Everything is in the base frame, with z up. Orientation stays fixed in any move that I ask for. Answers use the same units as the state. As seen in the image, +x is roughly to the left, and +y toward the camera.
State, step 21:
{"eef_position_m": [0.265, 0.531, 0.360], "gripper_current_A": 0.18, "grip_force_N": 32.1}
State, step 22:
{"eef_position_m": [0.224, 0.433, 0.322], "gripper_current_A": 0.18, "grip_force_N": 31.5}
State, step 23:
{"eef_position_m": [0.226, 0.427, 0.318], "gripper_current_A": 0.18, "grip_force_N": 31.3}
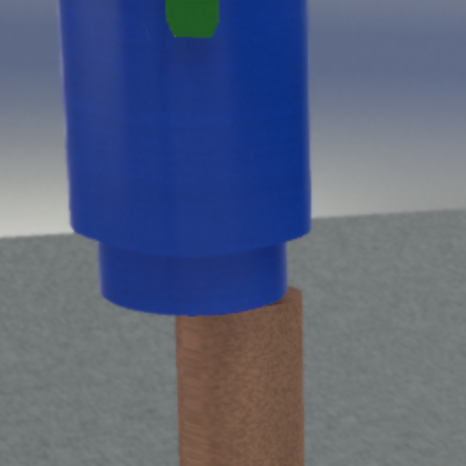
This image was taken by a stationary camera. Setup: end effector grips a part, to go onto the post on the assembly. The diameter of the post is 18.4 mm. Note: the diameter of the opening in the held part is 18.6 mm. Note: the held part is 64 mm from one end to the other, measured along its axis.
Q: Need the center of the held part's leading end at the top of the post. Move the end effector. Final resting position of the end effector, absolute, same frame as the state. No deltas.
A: [0.220, 0.424, 0.317]
